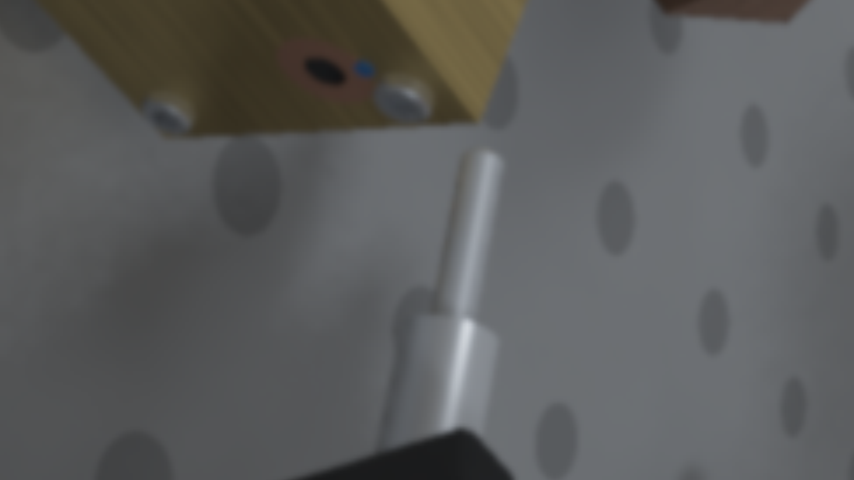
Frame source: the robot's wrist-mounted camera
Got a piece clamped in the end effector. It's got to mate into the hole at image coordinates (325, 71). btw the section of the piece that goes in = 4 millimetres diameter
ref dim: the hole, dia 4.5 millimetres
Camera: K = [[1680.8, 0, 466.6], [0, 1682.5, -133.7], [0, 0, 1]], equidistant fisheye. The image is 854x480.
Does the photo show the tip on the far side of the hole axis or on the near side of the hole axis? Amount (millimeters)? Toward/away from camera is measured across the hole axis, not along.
8.9 mm to the near side
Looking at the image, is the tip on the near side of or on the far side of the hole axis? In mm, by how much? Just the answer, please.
8.9 mm to the near side
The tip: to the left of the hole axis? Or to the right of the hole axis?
Right
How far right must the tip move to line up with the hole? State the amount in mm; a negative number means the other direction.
-17.1
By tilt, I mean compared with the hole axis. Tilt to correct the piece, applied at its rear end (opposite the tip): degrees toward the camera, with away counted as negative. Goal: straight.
3°
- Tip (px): (483, 155)
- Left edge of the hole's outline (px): (304, 61)
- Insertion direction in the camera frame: [0.32, -0.71, 0.63]
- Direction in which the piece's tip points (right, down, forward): [0.17, -0.79, 0.59]
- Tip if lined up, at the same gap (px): (299, 126)
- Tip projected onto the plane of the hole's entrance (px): (506, 96)
